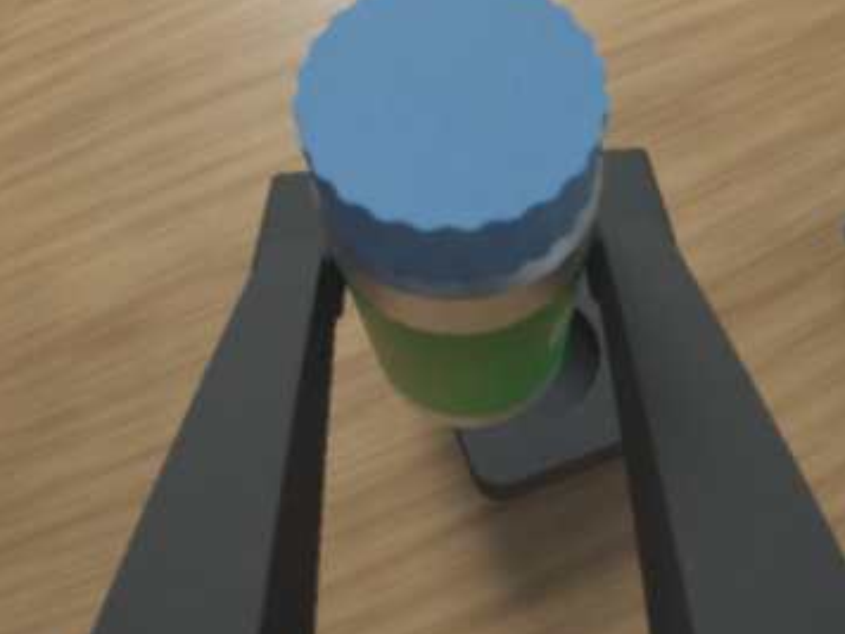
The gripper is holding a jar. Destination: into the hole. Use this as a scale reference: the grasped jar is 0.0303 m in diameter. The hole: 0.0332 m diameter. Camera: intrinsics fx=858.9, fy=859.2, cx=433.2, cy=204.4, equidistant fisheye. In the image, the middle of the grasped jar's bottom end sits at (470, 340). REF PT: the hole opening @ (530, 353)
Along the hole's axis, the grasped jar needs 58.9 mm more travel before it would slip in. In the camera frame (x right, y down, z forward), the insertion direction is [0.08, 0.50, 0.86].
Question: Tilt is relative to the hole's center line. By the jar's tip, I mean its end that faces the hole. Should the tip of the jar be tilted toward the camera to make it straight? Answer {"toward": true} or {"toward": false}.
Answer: {"toward": true}
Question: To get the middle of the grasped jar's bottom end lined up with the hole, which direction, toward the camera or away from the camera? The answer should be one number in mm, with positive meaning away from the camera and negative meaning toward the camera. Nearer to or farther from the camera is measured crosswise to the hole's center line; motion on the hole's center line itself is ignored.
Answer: 19.5
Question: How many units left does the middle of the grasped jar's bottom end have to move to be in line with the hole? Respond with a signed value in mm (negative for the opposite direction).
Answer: -11.5
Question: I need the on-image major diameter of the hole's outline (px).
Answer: 141 px
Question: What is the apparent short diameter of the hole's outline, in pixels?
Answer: 131 px
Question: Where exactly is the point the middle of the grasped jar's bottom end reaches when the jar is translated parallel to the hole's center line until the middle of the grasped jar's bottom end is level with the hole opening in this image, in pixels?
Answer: (480, 433)
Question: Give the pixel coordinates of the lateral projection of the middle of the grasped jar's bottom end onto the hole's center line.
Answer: (538, 234)
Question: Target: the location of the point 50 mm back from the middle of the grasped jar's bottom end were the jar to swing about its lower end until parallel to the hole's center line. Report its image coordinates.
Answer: (453, 176)
